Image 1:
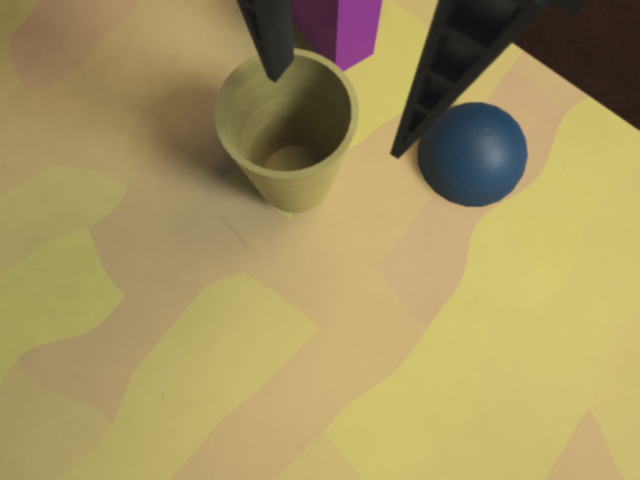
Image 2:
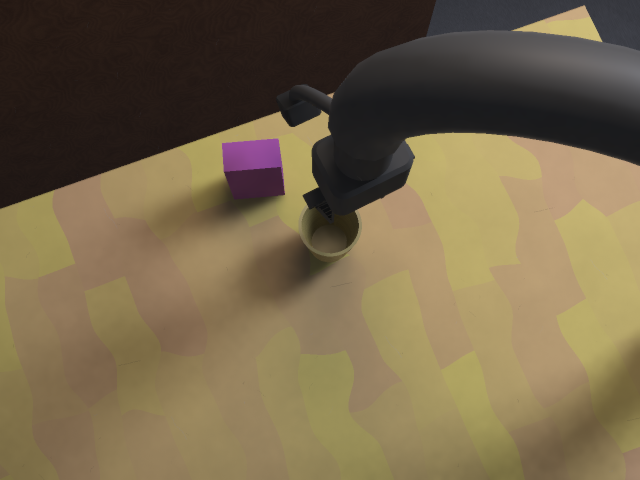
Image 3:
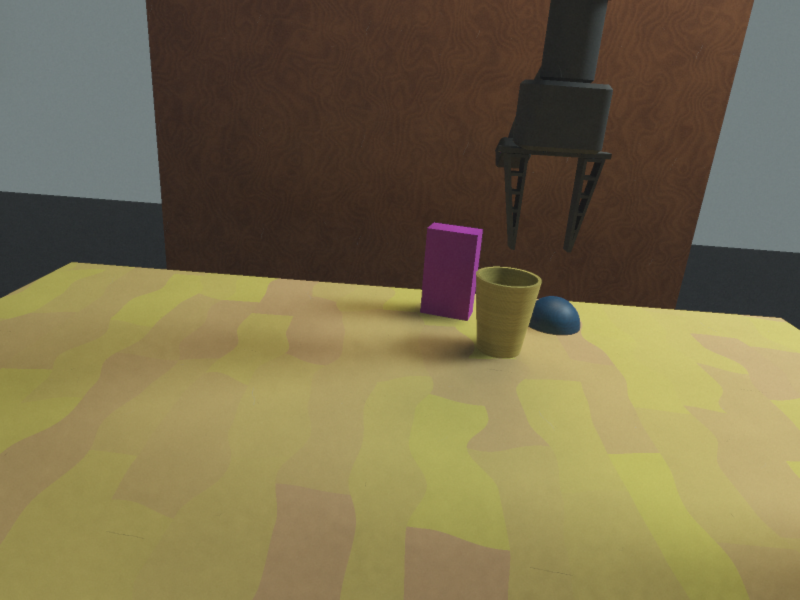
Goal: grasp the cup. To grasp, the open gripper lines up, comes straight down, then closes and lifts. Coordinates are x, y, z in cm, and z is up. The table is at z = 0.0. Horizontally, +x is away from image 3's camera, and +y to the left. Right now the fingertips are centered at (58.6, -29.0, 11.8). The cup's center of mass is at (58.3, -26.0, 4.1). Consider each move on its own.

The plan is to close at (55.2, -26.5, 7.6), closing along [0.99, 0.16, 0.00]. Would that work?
Yes

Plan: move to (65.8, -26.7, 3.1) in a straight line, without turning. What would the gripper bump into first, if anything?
The cup

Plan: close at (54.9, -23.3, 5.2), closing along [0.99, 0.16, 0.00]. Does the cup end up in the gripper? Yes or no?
No

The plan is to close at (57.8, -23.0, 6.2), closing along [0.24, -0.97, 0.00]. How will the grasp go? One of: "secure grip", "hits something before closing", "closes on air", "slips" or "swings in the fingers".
secure grip

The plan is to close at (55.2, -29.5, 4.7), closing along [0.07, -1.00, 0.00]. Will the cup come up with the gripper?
No

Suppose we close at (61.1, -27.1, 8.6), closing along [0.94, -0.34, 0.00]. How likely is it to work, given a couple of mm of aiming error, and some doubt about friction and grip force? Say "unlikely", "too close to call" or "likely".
too close to call

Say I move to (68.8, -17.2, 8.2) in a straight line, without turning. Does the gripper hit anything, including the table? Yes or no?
Yes
